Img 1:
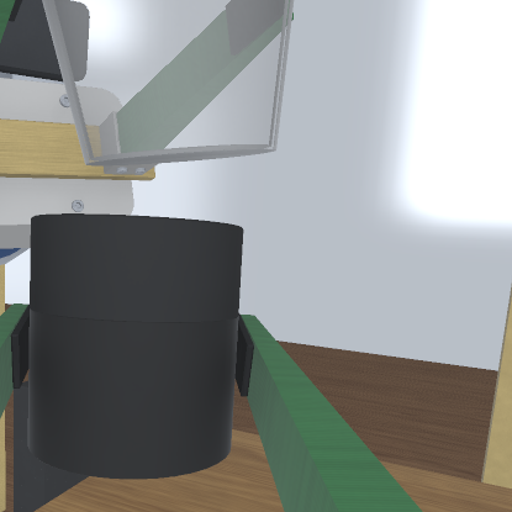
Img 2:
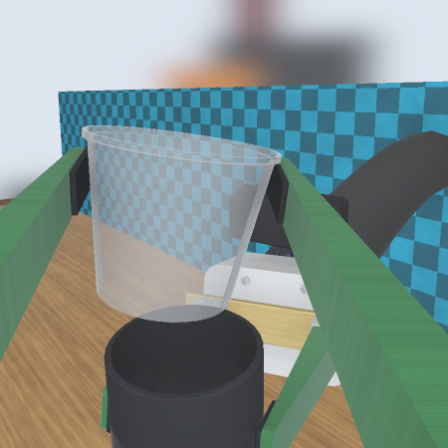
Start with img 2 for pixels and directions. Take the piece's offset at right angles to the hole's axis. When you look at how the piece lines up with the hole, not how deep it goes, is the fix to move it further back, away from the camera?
No

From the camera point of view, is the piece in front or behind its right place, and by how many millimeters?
Behind, 8.4 mm

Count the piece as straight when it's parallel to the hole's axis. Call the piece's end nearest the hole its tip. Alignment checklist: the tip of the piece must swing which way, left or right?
right

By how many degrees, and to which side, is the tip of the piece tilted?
10° to the left

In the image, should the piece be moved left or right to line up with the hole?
Right

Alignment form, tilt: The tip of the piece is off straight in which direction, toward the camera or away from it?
The tip is off straight by 3° toward the camera.
